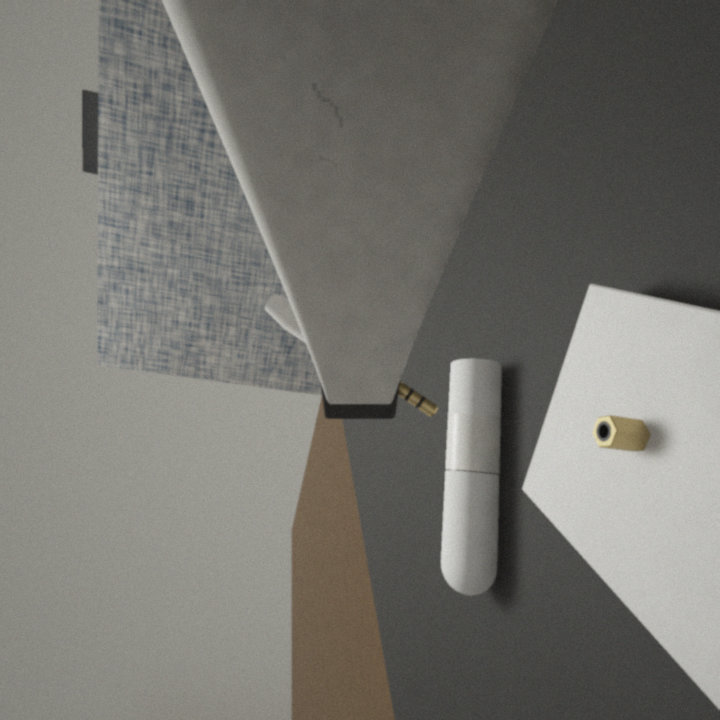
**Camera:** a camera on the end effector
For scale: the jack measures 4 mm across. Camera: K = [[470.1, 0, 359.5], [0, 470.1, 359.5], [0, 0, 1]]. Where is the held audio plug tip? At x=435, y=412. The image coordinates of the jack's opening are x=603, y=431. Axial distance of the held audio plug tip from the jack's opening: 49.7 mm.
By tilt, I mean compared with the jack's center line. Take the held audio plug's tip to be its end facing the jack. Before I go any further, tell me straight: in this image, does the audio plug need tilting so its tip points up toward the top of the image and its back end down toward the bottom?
Yes
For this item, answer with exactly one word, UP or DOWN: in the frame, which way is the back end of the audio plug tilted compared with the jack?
UP
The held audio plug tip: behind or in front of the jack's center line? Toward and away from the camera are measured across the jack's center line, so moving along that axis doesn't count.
Behind
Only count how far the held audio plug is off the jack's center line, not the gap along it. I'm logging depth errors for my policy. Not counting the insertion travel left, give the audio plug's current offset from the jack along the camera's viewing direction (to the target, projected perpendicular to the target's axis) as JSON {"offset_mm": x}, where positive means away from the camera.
{"offset_mm": 1.7}
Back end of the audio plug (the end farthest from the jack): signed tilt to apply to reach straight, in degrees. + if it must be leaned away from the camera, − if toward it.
-16°
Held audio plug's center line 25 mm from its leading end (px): x=356, y=358
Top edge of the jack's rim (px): x=604, y=424
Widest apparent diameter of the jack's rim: 14 px
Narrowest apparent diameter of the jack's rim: 10 px
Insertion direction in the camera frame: [0.97, 0.15, 0.21]
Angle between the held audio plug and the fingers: 76°
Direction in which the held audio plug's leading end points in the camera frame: [0.83, 0.55, -0.09]
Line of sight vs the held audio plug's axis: 84°
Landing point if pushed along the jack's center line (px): x=599, y=434
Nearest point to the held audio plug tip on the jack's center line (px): x=438, y=408
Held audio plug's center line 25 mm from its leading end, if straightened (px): x=342, y=399
